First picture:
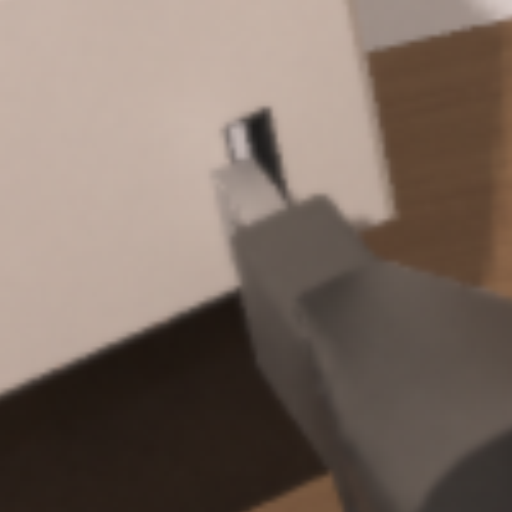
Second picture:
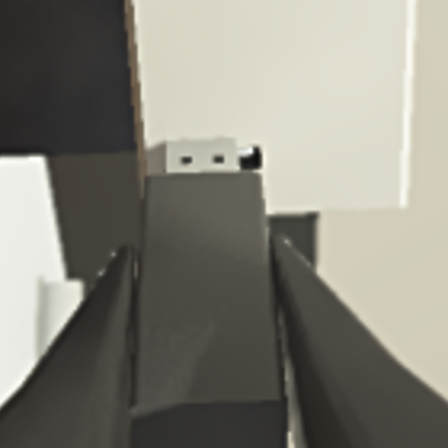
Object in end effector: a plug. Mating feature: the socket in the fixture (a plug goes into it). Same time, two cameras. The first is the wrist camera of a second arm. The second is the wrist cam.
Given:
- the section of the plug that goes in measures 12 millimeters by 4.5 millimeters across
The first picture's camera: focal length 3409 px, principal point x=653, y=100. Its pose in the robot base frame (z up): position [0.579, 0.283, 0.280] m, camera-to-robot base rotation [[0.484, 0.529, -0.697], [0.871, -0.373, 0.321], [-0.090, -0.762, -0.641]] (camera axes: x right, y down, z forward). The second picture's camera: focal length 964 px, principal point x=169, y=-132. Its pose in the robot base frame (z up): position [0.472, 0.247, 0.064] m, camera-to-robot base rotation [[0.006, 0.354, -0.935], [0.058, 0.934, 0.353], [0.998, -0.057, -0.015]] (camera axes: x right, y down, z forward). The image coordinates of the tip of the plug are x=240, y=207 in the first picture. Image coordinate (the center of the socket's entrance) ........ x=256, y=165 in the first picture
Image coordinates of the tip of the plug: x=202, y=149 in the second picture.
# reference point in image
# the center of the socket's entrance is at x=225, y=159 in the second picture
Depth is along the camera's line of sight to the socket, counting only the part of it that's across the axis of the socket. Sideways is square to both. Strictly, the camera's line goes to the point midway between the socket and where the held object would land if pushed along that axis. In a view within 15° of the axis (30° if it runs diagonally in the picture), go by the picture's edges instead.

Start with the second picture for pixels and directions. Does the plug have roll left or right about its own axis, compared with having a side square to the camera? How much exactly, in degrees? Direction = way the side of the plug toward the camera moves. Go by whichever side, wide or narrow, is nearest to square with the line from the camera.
Left, 2°
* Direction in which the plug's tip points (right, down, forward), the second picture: [0.01, -0.36, 0.93]
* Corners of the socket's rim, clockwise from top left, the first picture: x=221, y=126, x=269, y=105, x=290, y=203, x=244, y=224
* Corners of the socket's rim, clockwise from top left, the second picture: x=187, y=149, x=261, y=145, x=262, y=169, x=189, y=173

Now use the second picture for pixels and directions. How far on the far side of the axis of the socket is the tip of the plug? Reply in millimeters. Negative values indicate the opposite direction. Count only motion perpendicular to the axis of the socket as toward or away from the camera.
-2.7

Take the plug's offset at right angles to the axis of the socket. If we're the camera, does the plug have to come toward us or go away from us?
away from us
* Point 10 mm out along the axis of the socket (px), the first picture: x=301, y=221

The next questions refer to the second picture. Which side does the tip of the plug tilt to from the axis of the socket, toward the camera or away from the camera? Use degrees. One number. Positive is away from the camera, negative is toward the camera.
+1

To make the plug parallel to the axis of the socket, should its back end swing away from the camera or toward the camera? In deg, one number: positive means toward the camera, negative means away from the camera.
-1
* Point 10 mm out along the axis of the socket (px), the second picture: x=228, y=200
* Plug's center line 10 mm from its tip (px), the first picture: x=282, y=267
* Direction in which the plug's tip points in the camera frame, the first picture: [-0.49, -0.54, 0.68]
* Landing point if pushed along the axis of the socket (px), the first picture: x=238, y=205
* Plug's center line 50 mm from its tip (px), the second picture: x=209, y=406
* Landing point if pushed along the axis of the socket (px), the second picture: x=202, y=148
